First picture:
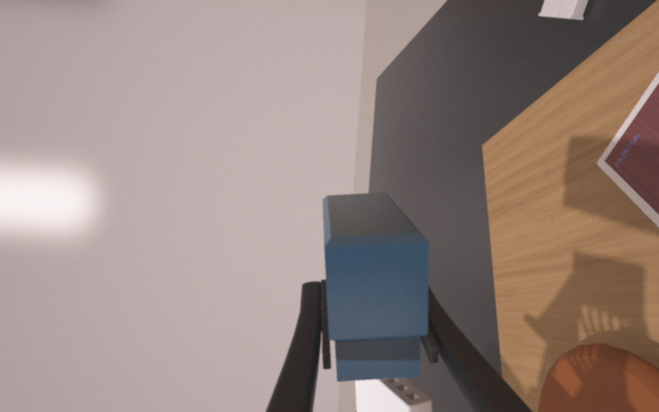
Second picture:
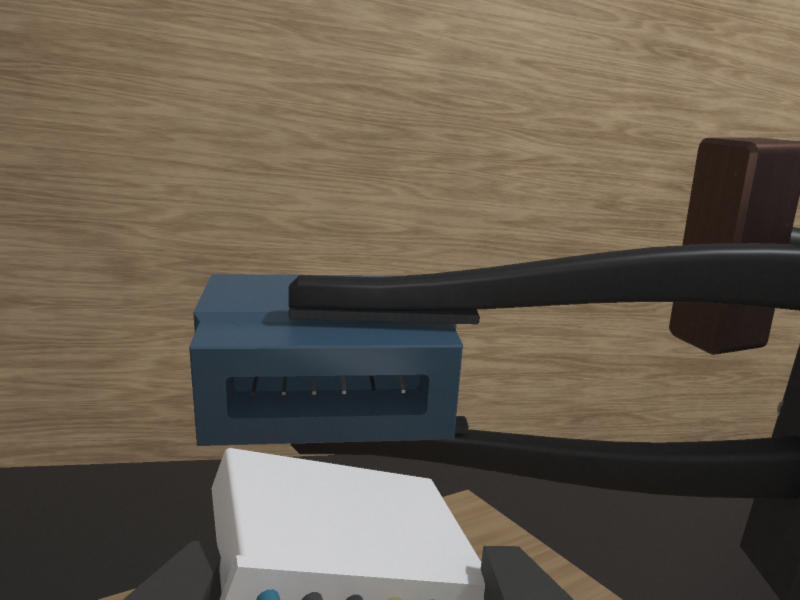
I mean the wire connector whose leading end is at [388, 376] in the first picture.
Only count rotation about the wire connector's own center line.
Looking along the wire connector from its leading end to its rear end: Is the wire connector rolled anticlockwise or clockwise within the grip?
Anticlockwise
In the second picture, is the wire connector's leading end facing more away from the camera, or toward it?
Away
